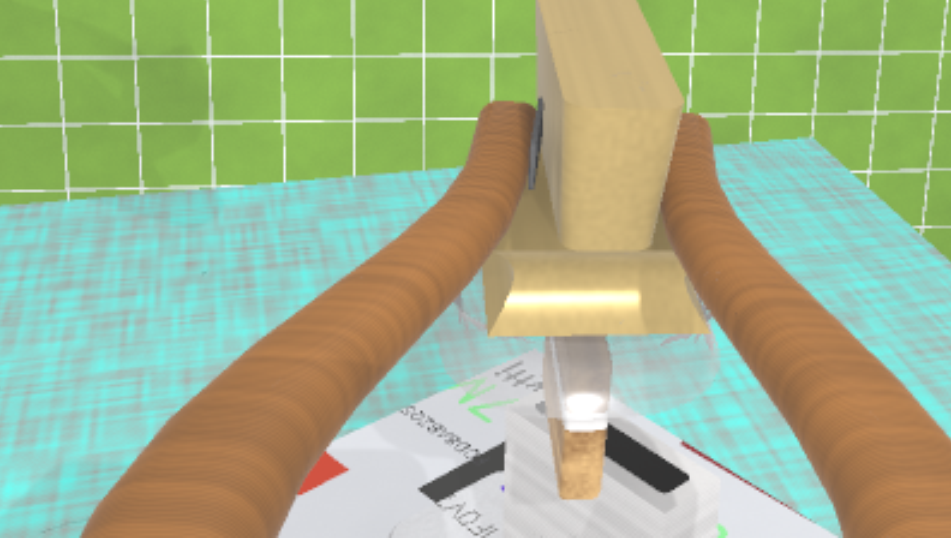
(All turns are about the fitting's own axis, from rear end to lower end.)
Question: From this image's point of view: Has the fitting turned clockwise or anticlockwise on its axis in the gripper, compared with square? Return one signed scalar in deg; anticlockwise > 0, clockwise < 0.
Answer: +8
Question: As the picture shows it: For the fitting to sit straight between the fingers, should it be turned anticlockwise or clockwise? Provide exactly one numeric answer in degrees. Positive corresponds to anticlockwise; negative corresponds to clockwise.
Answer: -8
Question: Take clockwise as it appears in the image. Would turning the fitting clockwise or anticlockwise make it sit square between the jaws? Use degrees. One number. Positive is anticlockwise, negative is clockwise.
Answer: -8
